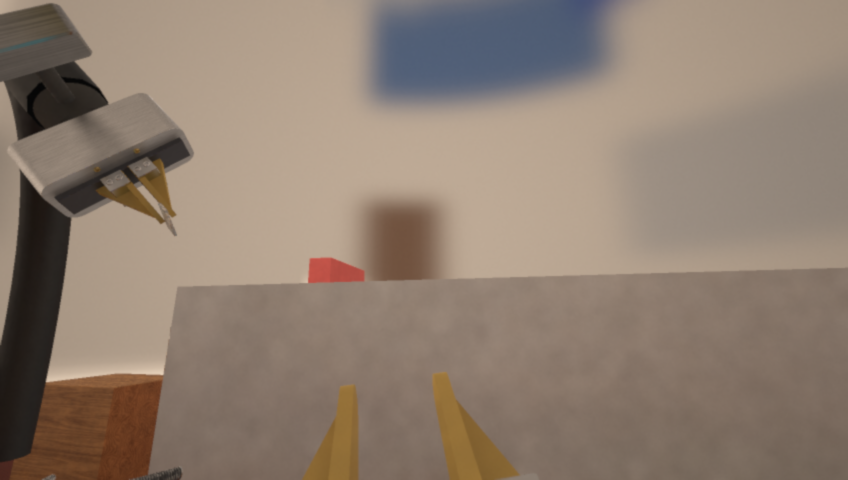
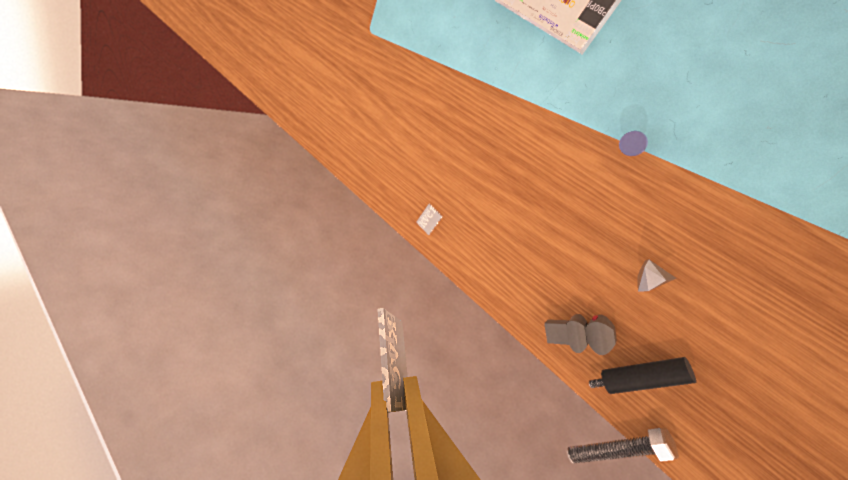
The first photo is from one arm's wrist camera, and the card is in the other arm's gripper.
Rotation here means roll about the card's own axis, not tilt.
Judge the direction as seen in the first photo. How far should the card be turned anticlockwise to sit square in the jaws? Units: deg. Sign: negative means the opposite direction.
16
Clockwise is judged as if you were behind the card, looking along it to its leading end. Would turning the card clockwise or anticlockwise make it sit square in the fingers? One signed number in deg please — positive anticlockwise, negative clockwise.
-16
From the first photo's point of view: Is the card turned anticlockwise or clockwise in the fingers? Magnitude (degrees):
Clockwise, 16 degrees
